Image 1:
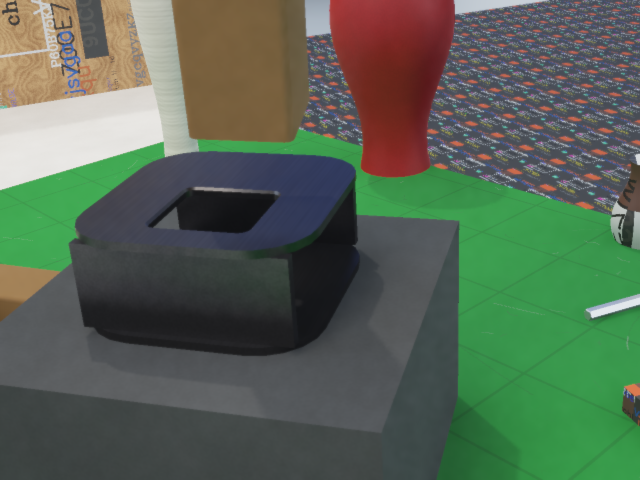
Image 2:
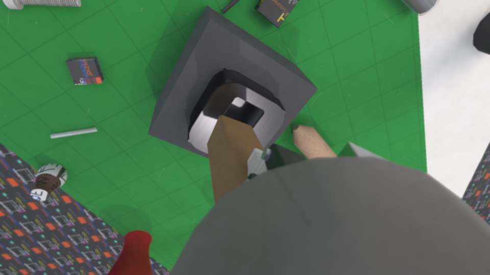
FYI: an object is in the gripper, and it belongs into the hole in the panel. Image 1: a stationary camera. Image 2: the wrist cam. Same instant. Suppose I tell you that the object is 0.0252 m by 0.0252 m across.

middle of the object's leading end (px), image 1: (251, 117)
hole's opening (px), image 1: (214, 208)
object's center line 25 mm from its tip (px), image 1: (242, 17)
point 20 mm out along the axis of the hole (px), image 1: (206, 130)
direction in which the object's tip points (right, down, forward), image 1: [0.04, 0.83, 0.55]
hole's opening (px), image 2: (241, 117)
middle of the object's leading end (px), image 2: (229, 136)
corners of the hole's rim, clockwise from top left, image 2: (236, 96), (264, 111), (246, 136), (218, 123)
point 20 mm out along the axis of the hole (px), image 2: (245, 131)
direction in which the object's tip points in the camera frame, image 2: [-0.18, -0.42, 0.89]
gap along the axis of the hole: 21.2 mm
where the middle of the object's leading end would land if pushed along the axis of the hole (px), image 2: (226, 121)
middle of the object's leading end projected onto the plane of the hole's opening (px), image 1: (258, 198)

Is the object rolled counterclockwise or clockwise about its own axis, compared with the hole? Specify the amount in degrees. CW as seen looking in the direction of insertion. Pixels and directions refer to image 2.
counterclockwise, 7°

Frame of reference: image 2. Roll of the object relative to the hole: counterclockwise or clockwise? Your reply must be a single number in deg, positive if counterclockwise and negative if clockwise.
7

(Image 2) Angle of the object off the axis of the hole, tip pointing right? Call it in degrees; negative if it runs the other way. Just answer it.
-3

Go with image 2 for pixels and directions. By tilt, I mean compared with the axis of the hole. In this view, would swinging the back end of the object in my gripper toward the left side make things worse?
No

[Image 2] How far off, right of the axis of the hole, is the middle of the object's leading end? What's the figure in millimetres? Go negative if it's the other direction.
-11.9

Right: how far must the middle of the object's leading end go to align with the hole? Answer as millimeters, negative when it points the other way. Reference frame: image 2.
11.9

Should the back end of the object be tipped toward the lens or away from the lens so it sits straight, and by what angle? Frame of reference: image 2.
Away from the lens, 9°

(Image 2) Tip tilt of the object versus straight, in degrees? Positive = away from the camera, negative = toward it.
+9°
